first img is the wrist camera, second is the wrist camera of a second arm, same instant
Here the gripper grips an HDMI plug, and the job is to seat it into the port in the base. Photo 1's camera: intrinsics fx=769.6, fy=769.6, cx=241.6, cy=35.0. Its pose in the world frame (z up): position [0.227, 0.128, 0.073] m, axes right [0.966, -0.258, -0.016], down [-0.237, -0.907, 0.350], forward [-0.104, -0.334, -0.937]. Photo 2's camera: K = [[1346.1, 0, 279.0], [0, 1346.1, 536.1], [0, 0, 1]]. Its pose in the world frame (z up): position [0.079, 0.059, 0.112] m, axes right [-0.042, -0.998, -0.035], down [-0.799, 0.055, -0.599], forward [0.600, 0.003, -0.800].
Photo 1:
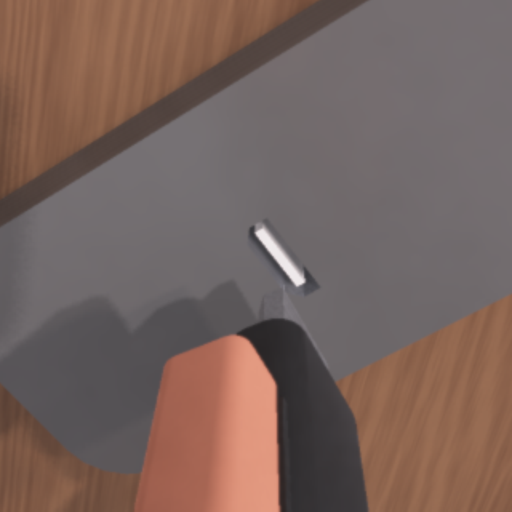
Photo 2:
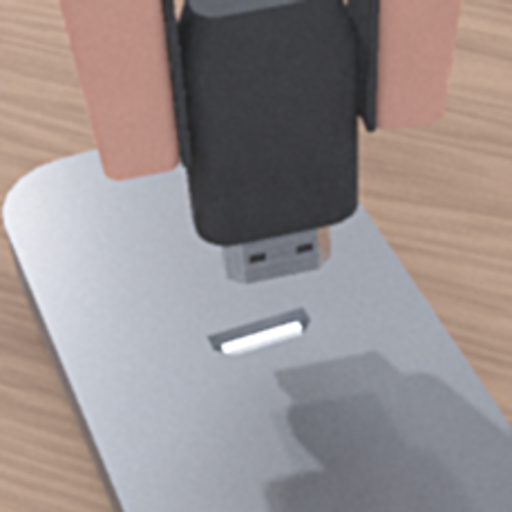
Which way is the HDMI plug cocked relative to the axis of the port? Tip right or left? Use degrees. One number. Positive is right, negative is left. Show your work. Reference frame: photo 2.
Tip at x=278, y=267
30 mm back along its center line: x=265, y=66
If it were straight, that would be at x=269, y=66
The difference has a component of 3.2 px left
At about 8.82 px/mm, that's 3.2 / 8.82 = 0.4 mm
Its tail end leans asin(0.4 / 30) = 1° that way, so its tip points right
=> 1

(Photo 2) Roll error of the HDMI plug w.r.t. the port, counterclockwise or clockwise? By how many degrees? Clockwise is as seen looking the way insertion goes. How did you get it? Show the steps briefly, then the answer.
Across its tip, its midline runs from x=226, y=277 to x=329, y=256
Matched to the port, that would run from x=228, y=282 to x=327, y=251
So it's rolled about 7° clockwise
=> 7° clockwise

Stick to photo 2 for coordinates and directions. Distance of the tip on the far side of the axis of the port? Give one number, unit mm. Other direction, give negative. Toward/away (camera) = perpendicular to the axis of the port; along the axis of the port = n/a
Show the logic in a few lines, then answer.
Photo 2: tip at x=278, y=267, port at x=261, y=332
Photo 1: tip at x=290, y=331, port at x=280, y=261
Let g be the gap along the axis, d the offset away from photo 2's camera, and s the offset to the right in photo 2
s ≈ 2.7 mm
In photo 2 it looks 8.4 mm out along the axis: 0.71 g + 0.7 d - 0.01 s = 8.4
In photo 1 it looks 0.9 mm across the axis (right is positive): 0.98 d + 0.2 s = 0.9
Solving: g = 11.5 mm, d = 0.4 mm
=> 0.4
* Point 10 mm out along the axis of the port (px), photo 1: x=282, y=308
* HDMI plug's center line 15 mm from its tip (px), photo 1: x=295, y=424
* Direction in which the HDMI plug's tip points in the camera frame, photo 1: [0.02, -0.34, 0.94]
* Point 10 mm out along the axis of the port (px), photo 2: x=258, y=278
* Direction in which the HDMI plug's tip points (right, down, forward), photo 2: [0.05, 0.60, 0.80]
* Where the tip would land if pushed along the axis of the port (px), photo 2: x=281, y=330
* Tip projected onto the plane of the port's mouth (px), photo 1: x=287, y=276

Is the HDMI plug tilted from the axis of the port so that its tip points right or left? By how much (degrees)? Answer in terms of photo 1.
0°
